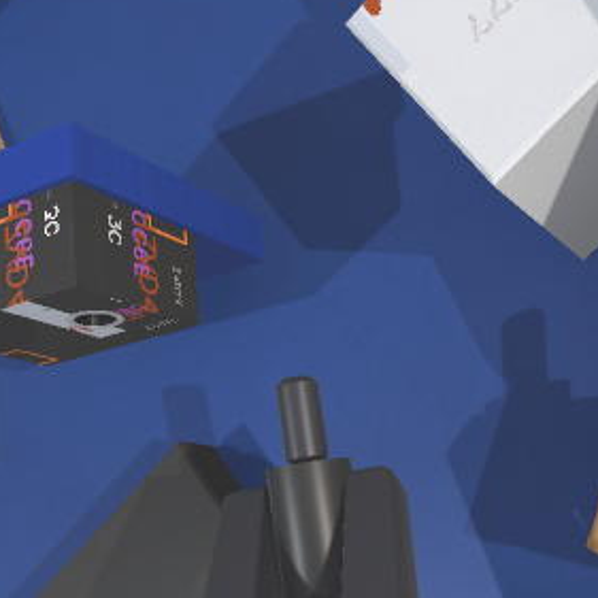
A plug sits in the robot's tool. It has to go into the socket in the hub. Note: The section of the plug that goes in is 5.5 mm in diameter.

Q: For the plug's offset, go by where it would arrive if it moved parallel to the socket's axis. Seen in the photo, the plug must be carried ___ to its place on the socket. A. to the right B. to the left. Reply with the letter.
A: B

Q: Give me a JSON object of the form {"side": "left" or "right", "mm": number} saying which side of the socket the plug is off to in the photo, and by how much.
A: {"side": "right", "mm": 26}

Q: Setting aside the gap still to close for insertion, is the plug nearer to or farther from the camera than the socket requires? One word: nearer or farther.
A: nearer

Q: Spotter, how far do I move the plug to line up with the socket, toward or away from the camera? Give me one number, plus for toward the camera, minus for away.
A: -20 mm

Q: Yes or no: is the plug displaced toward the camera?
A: Yes

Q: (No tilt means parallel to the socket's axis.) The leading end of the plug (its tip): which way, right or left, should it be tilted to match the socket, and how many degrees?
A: Right, 4°

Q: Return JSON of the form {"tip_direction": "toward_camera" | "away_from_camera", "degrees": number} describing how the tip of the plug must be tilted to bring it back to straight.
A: {"tip_direction": "away_from_camera", "degrees": 6}
